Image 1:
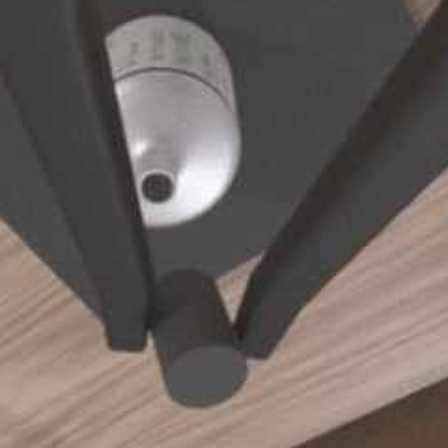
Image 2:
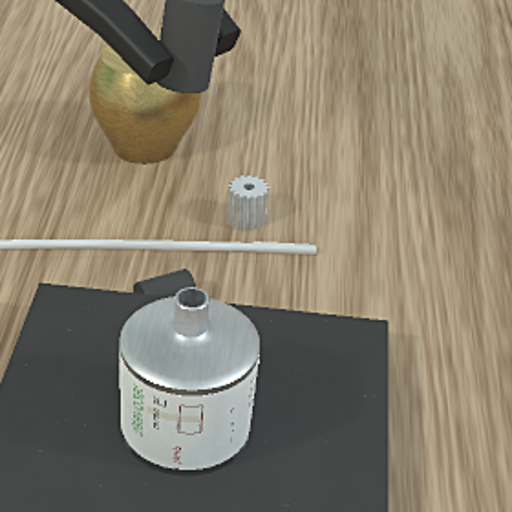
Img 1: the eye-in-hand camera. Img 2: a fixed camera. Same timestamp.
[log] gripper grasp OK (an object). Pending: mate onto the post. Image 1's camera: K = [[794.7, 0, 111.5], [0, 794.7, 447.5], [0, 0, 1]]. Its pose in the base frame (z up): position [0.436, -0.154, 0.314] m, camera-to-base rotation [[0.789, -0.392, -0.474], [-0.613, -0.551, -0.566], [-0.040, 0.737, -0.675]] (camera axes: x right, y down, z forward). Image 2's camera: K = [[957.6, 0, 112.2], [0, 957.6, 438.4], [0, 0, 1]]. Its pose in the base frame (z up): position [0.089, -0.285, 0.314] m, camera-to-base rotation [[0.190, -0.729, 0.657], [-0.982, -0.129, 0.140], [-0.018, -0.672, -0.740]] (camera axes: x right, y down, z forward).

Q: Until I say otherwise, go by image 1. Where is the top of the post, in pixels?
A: (157, 188)
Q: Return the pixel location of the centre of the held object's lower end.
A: (181, 300)
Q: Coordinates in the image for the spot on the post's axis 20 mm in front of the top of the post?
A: (157, 223)
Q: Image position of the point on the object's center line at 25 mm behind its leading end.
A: (204, 372)
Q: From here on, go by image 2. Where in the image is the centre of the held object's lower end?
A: (181, 82)
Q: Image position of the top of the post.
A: (192, 297)
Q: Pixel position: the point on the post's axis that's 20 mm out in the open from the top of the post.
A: (194, 253)
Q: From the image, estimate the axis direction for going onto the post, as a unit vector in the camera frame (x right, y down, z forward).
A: [0.02, 0.67, 0.74]
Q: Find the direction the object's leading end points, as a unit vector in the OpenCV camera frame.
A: [-0.12, 0.75, 0.65]
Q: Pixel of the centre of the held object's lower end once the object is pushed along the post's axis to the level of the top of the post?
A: (174, 273)
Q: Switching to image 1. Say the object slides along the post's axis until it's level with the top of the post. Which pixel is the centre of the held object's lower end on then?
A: (176, 142)
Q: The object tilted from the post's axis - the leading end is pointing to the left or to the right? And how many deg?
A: Left, 10°
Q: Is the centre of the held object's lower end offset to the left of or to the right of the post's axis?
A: Right
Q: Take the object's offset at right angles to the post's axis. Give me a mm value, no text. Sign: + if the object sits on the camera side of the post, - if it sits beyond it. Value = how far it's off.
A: 14.3
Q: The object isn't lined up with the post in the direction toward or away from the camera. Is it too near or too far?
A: Too near
